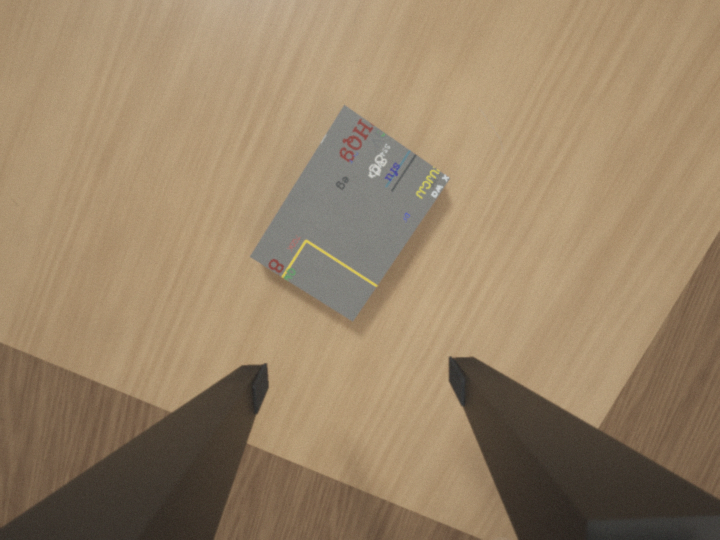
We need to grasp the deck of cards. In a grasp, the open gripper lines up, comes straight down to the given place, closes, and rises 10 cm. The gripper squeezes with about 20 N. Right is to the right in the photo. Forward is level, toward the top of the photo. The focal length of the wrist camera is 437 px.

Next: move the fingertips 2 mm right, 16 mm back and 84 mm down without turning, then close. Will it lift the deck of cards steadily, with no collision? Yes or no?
No

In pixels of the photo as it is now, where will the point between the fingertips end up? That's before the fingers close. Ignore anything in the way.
[360, 334]

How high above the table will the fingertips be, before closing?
19 mm
